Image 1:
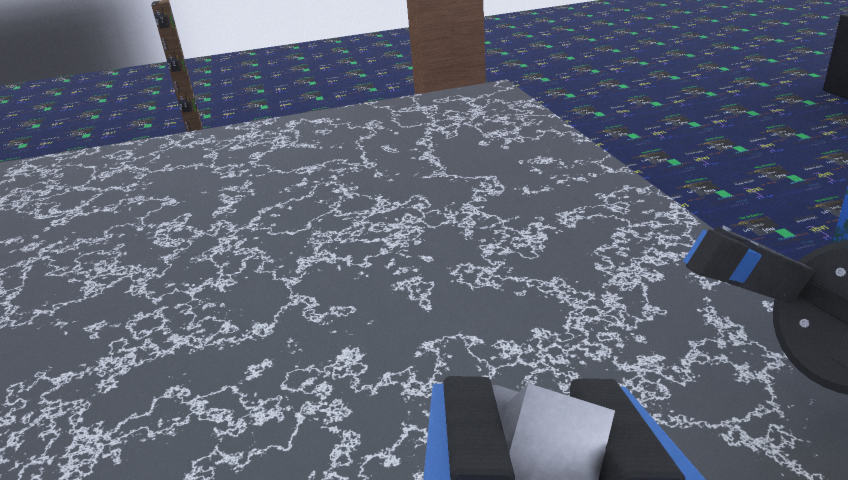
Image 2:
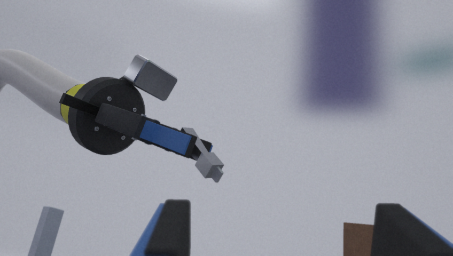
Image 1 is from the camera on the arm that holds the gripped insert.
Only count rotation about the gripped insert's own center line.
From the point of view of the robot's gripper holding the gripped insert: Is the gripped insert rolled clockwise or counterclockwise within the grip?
Clockwise

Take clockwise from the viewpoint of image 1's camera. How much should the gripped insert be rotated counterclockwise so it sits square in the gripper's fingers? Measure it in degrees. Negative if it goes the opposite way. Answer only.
16

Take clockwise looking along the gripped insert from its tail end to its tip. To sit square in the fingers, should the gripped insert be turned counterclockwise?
Yes
